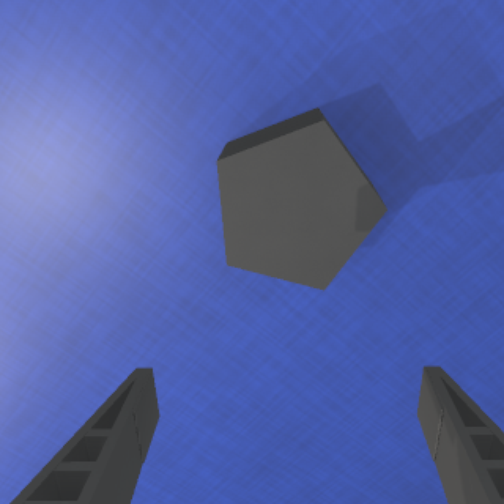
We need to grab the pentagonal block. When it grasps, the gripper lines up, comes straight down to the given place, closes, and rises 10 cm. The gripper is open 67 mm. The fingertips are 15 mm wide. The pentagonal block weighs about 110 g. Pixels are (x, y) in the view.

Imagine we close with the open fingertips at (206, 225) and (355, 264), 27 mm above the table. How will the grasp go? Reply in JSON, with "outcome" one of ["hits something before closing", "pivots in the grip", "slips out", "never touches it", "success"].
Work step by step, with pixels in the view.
Way in: clear.
The fingers overlap it by 11 mm from their tips.
Width at the pads: 53 mm
Once gripped, the pads press on it about 20° from head-on.
Weight: about 110 g
Center of mass: (294, 199), 19 mm horizontally from the middle of where it's gripped
The pads can hold that.
Answer: {"outcome": "success"}
